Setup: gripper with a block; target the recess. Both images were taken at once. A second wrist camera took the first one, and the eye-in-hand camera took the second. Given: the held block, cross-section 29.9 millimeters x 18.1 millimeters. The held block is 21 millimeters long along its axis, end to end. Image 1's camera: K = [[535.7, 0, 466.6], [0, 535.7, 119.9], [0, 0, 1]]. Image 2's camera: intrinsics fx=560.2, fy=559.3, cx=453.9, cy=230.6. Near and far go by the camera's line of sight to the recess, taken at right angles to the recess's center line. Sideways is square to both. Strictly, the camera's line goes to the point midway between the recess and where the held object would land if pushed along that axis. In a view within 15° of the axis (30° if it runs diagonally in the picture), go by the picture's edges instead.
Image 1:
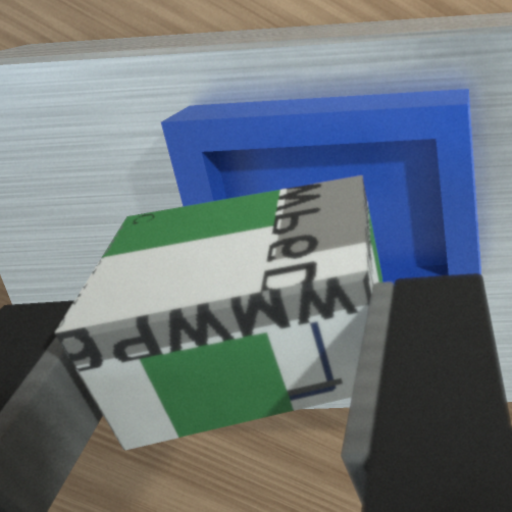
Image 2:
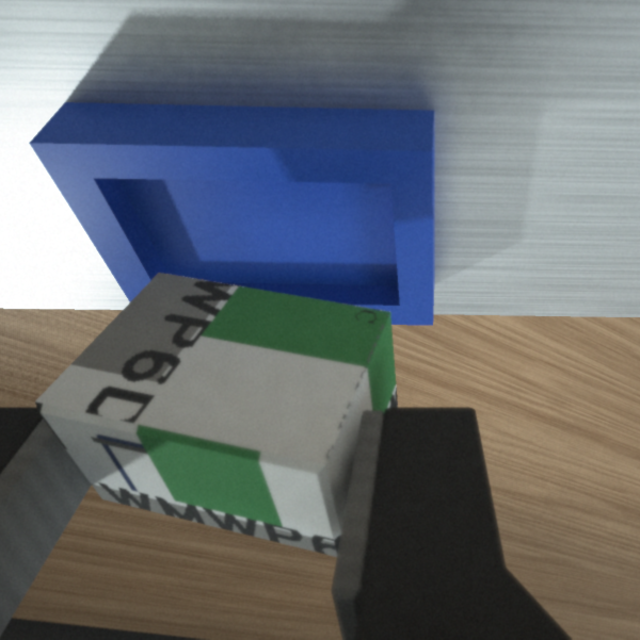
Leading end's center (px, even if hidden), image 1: [265, 246]
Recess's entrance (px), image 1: [329, 217]
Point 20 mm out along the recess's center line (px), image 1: [288, 293]
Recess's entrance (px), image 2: [264, 249]
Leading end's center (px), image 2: [285, 338]
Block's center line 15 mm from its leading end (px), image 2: [224, 440]
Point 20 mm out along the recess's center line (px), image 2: [223, 374]
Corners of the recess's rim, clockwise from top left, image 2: [93, 178], [390, 183], [399, 305], [163, 302]
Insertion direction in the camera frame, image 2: [0.00, -0.71, 0.70]
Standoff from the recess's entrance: 13.0 mm
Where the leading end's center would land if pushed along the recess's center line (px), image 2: [304, 263]
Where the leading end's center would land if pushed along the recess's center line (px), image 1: [295, 203]

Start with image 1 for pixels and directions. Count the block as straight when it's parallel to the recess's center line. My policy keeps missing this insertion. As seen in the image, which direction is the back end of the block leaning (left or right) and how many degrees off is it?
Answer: Right, 14.6 degrees

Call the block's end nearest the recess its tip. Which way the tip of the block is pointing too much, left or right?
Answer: It points too much to the left.

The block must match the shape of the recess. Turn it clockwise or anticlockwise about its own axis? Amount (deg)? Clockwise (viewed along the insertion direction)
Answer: 1.4° clockwise

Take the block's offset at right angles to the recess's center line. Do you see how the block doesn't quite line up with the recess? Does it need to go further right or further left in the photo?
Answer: It needs to go further right.

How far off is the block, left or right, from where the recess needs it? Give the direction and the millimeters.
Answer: 5.9 mm left

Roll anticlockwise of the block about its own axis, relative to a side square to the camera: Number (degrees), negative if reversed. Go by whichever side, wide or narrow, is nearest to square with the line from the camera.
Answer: 22.5
